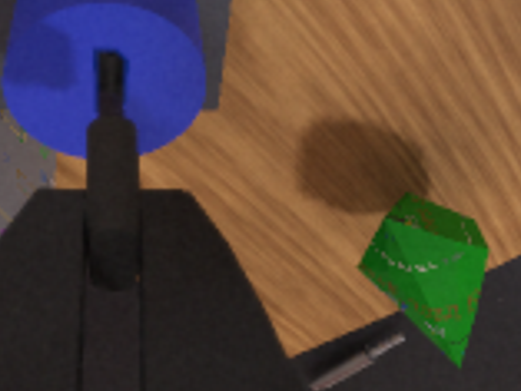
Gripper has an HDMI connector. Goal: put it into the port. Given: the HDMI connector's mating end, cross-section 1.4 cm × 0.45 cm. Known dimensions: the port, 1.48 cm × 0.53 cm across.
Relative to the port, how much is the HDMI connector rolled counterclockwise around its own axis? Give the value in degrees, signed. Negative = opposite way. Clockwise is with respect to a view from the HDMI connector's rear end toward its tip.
0
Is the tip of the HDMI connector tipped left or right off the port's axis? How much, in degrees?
left, 2°
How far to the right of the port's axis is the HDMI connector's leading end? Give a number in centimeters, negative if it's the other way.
0.00
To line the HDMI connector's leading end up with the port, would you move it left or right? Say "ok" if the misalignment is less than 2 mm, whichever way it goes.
ok
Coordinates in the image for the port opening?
(111, 81)
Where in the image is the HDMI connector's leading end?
(110, 119)
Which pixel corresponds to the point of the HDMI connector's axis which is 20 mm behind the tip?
(112, 201)
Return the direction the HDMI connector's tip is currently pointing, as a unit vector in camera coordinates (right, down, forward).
[-0.02, -0.81, 0.59]
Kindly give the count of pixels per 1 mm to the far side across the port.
4.0
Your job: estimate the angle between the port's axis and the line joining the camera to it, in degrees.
39°
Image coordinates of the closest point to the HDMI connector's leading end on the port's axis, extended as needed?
(110, 119)
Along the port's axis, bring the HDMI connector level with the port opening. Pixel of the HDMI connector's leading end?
(111, 82)
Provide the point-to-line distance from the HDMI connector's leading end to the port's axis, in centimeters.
0.01 cm
